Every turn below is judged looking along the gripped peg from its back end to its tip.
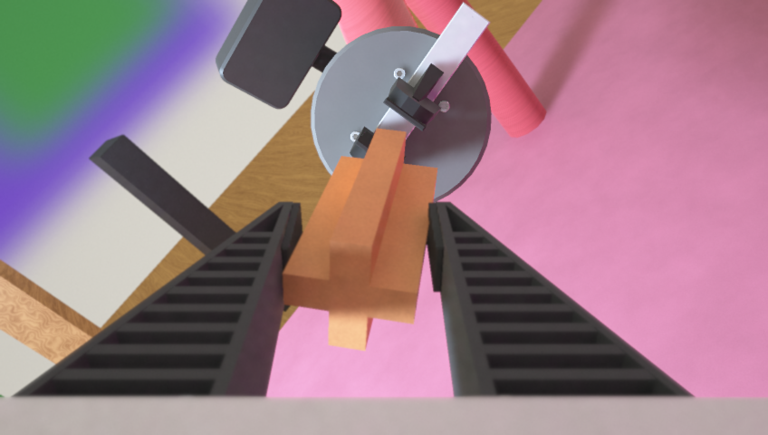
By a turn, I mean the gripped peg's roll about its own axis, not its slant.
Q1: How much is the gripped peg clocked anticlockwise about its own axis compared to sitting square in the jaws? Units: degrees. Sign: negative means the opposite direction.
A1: -3.4
